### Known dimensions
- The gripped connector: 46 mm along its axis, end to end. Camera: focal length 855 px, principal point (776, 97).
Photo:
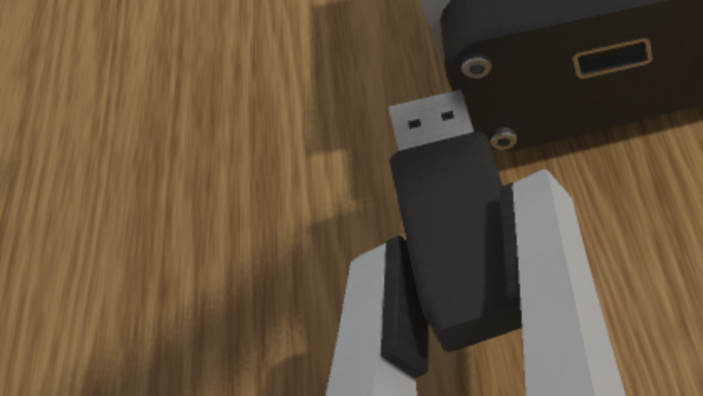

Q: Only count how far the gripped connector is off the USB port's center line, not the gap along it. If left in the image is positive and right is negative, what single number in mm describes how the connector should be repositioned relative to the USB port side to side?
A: -32.8 mm
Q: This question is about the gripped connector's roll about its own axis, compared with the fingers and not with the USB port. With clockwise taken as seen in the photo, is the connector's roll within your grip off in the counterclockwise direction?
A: No
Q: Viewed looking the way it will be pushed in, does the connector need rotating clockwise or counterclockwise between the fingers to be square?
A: counterclockwise
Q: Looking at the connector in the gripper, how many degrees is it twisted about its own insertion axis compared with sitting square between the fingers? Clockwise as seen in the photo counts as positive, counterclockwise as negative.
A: 24°
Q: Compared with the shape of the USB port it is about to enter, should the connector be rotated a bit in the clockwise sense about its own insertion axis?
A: No
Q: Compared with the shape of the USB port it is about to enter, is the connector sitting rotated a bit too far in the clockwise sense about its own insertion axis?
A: Yes
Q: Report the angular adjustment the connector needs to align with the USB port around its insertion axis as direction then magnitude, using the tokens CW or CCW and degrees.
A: CCW 6
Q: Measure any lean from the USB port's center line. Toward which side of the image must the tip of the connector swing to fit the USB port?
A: Right
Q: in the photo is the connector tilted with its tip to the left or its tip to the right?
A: left
